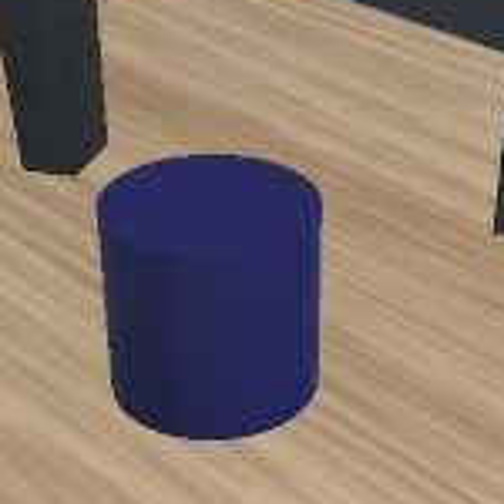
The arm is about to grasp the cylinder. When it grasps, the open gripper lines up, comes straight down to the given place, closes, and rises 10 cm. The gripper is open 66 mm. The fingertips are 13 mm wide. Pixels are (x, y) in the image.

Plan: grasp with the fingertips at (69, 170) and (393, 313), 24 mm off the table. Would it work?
Yes.
